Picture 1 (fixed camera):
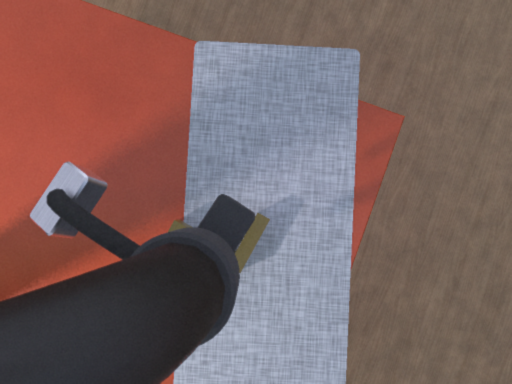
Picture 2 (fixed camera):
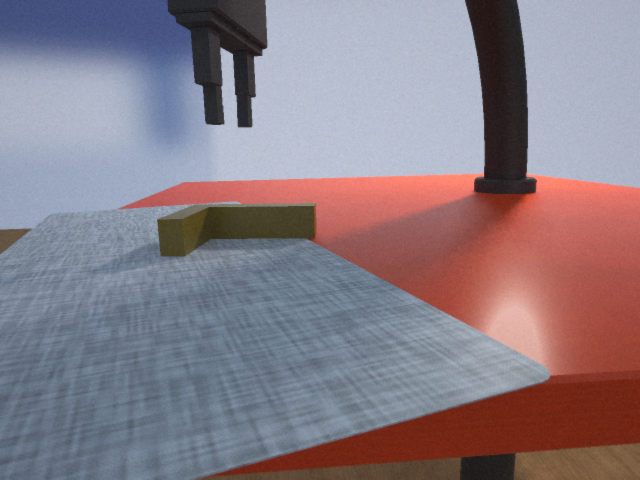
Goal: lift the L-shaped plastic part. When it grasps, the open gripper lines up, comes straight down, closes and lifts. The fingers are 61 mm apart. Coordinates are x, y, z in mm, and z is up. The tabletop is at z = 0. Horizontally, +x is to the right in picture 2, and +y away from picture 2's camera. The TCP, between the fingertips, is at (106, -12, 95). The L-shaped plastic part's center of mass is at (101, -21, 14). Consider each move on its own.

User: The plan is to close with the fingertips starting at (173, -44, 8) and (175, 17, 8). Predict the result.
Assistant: It's held firmly, and lifts cleanly.

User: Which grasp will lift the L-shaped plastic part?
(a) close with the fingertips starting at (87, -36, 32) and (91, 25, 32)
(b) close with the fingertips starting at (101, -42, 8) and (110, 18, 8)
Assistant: (b)

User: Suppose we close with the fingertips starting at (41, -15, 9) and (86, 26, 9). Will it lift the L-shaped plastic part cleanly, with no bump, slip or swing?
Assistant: No.

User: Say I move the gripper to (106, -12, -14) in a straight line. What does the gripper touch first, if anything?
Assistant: The table

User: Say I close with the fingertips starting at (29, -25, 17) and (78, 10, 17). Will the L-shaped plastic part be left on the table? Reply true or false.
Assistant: true

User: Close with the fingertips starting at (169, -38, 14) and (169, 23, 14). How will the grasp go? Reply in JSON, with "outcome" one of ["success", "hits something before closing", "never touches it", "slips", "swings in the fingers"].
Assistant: {"outcome": "success"}
